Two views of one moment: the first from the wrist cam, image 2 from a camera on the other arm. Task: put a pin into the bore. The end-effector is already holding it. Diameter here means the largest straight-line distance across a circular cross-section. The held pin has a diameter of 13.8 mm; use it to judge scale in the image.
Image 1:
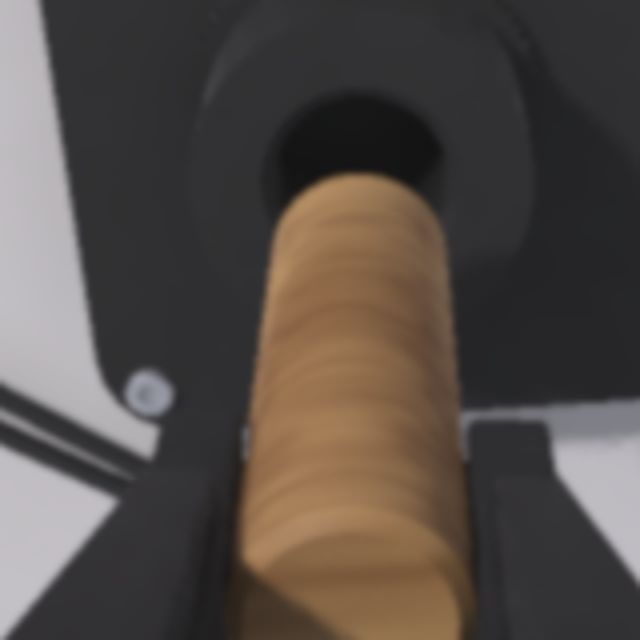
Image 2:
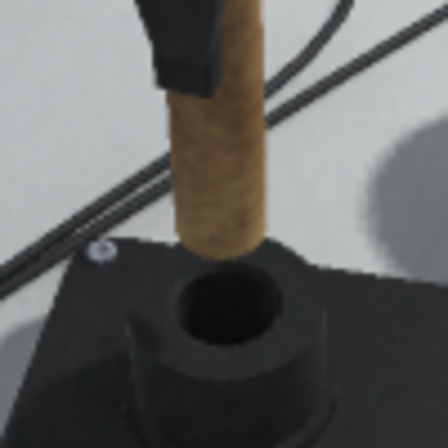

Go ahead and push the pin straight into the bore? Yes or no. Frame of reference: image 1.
Yes. It's lined up and straight, so guide it straight in.
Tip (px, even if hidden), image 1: [359, 253]
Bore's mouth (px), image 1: [361, 185]
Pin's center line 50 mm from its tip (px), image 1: [352, 565]
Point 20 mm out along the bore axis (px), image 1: [359, 269]
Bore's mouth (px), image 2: [225, 303]
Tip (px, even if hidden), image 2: [221, 229]
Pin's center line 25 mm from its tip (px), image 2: [216, 107]
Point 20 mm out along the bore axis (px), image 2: [220, 213]
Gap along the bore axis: 16.6 mm
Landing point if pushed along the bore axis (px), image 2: [225, 303]
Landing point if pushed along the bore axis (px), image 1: [361, 185]
